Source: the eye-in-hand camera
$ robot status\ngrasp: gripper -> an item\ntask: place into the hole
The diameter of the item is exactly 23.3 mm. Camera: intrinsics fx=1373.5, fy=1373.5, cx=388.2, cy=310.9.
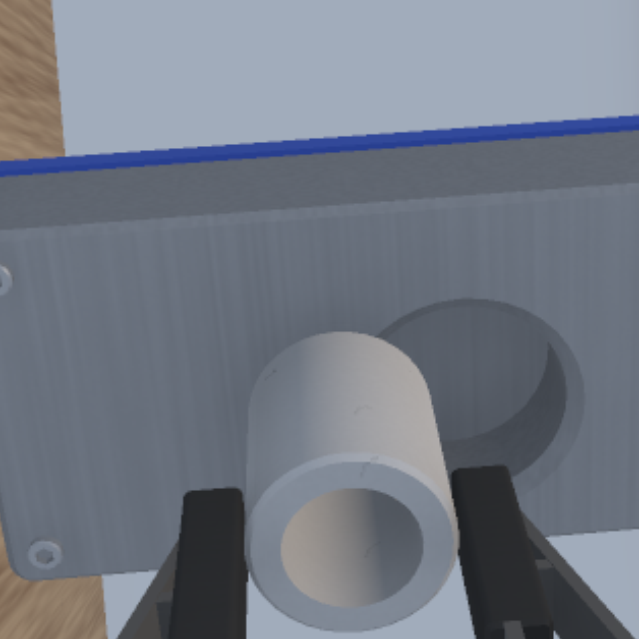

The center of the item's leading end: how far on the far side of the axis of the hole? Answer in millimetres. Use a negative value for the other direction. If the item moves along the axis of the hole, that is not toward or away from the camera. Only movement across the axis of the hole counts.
-3.8
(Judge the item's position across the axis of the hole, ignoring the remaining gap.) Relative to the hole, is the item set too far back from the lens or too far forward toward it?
Too far forward toward the lens, 3.8 mm.
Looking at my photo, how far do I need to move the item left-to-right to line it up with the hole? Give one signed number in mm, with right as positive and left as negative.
+15.8 mm
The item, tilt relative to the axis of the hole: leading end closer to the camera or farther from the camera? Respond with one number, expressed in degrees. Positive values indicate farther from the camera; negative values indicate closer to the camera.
+0.1
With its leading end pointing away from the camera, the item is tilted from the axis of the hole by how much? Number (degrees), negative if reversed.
+0.1
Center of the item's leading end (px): [340, 414]
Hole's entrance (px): [464, 409]
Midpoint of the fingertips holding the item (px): [349, 509]
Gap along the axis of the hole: 2.5 mm
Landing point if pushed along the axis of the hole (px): [339, 404]
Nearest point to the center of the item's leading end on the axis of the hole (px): [466, 418]
